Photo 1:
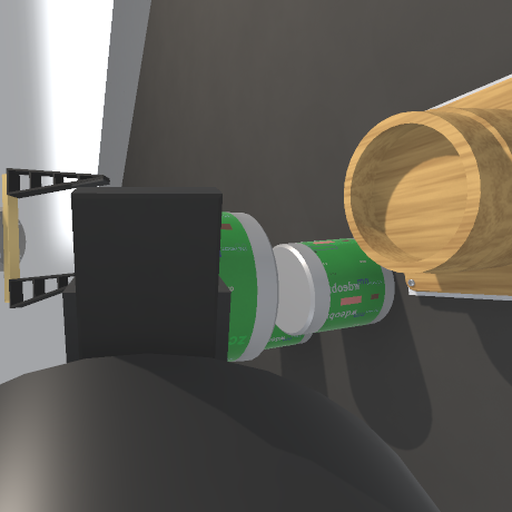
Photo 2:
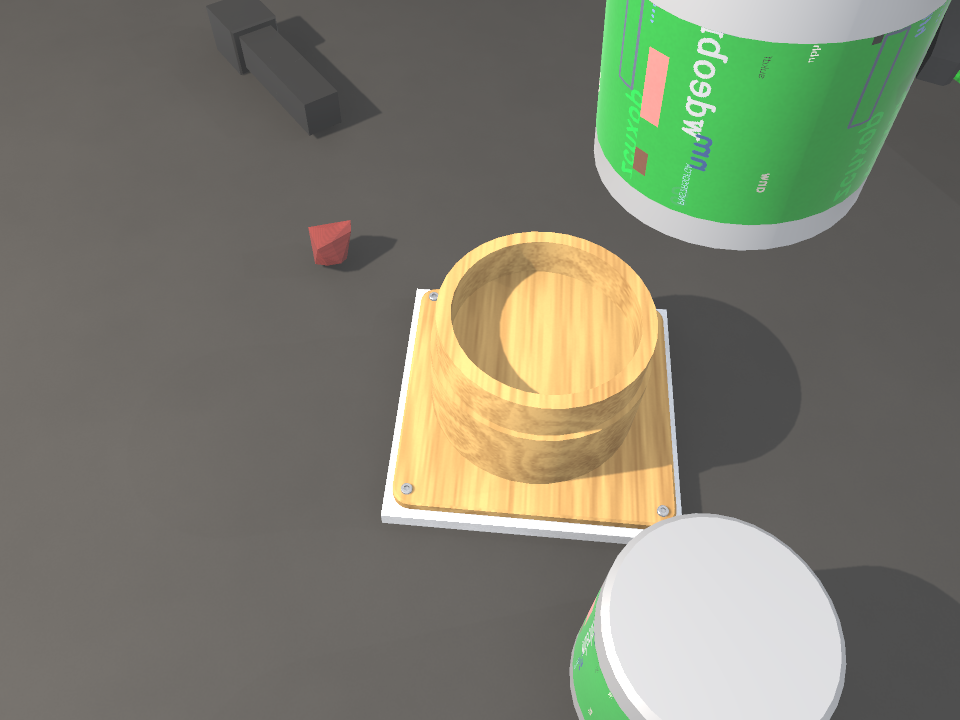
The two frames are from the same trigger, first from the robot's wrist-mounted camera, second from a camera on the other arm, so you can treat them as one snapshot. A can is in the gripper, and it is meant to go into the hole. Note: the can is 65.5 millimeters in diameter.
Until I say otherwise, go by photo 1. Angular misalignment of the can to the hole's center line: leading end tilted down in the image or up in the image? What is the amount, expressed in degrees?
5 degrees down
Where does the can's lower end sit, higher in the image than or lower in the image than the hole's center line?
lower
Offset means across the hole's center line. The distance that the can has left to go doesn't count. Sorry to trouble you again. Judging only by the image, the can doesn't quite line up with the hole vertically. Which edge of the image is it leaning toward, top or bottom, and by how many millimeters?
Bottom, 36.5 mm
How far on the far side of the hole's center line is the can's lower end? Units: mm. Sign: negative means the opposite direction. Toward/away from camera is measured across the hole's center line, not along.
+10.4
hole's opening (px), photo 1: [399, 194]
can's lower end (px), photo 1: [242, 285]
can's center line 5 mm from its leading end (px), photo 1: [232, 285]
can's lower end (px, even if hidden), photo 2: [724, 158]
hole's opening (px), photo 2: [546, 313]
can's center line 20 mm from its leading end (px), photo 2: [742, 91]
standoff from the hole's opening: 83.3 mm
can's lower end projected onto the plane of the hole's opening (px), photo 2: [652, 348]
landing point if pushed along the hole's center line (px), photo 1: [390, 268]
